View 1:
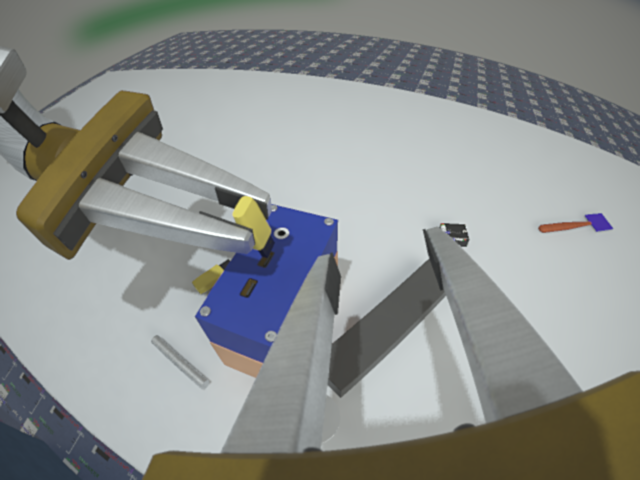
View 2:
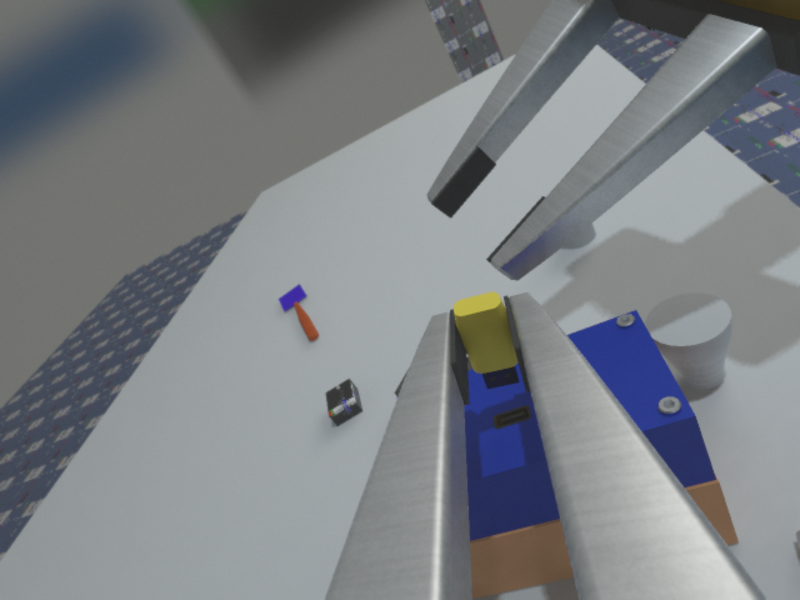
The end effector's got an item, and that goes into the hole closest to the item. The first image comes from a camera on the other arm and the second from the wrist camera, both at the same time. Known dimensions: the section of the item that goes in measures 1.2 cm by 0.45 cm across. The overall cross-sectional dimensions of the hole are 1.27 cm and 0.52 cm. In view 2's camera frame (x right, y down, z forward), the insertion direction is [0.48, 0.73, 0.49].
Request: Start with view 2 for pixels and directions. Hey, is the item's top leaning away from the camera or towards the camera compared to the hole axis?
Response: Towards

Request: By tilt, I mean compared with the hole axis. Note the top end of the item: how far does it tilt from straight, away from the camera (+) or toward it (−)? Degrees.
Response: -12°

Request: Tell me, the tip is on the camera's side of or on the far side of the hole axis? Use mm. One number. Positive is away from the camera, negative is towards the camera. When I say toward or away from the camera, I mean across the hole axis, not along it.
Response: 4.4
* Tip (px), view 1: [268, 249]
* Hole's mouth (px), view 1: [266, 258]
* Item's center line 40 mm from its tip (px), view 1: [243, 208]
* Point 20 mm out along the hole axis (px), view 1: [261, 238]
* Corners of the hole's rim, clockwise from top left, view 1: [266, 251], [273, 253], [265, 266], [258, 264]
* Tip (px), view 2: [502, 381]
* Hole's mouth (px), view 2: [511, 417]
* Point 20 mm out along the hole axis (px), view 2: [490, 382]
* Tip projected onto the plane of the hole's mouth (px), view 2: [516, 405]
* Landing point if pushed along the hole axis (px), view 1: [271, 263]

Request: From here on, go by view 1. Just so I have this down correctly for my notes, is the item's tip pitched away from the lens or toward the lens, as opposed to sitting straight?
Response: Away

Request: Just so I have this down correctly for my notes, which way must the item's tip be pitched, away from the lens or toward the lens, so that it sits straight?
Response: Toward
